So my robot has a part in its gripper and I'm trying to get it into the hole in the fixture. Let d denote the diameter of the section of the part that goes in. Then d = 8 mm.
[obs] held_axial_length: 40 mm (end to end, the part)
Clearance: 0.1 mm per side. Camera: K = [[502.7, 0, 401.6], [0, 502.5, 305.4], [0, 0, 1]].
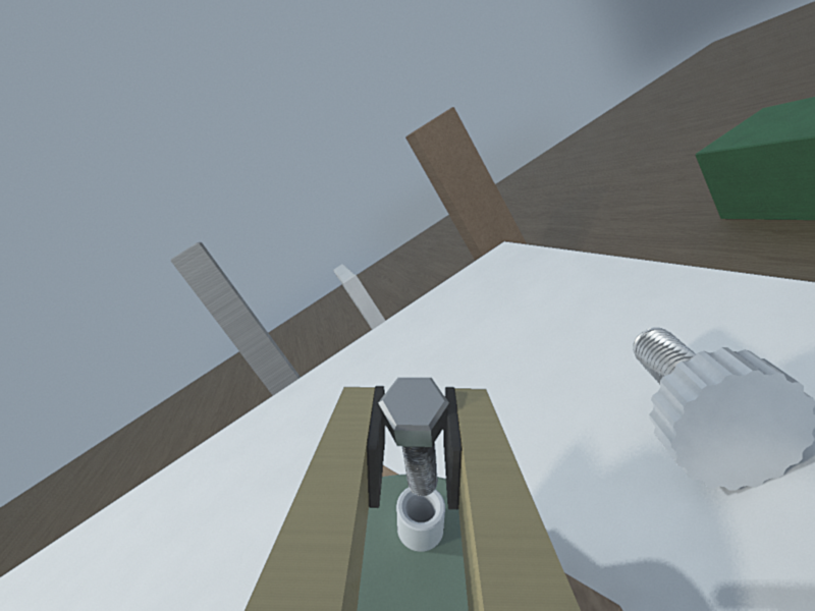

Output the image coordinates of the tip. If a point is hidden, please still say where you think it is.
(422, 482)
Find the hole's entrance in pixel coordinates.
(421, 506)
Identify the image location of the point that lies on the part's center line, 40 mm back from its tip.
(413, 401)
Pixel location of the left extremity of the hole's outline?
(405, 505)
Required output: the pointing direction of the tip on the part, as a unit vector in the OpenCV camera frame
[0.08, 0.67, 0.74]
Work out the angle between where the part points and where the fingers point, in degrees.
65.4°
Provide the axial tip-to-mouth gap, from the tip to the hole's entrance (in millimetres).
7.7 mm
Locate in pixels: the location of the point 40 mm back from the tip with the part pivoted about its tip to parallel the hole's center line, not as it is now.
(426, 381)
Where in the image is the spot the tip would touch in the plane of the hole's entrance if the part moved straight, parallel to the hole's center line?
(422, 496)
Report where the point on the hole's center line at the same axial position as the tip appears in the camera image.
(421, 491)
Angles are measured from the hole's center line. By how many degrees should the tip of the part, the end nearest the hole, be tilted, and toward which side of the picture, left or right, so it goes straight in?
3.5° to the left
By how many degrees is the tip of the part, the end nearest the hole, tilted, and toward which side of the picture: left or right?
3.5° to the right
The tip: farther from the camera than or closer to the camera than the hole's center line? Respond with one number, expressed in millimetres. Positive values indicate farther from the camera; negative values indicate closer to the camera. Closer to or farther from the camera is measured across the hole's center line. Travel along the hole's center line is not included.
2.6
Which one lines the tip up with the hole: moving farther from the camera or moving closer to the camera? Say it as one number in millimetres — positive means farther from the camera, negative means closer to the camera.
-2.6
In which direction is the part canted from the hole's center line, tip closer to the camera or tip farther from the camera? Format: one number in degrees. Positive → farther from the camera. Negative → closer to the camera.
7.1
